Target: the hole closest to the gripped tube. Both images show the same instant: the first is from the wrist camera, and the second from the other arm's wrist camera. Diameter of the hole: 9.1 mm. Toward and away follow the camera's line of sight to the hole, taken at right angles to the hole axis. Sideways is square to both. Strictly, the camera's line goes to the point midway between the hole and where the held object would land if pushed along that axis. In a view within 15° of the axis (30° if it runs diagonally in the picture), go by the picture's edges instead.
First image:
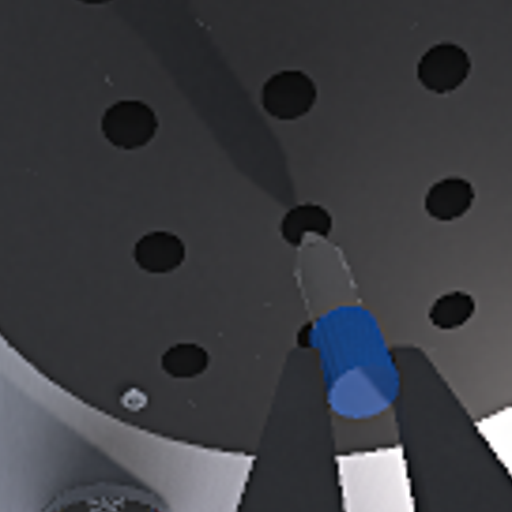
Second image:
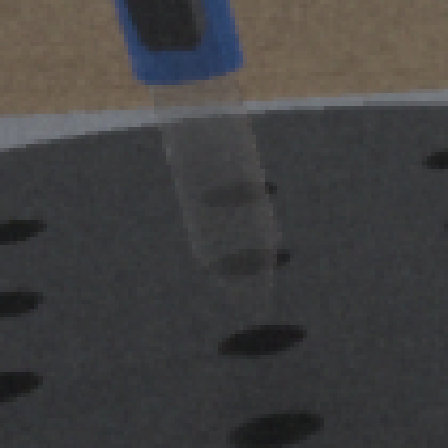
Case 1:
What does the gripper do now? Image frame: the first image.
It's lined up and straight, so push it straight in.
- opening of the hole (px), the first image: (306, 225)
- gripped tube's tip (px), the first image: (309, 236)
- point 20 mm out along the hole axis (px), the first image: (326, 294)
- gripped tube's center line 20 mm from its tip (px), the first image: (334, 306)
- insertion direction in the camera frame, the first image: [-0.06, -0.55, 0.83]
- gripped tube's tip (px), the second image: (254, 313)
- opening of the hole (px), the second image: (261, 340)
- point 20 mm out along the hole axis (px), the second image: (213, 163)
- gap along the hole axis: 3.2 mm
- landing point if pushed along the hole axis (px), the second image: (262, 340)
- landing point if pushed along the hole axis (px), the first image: (306, 225)
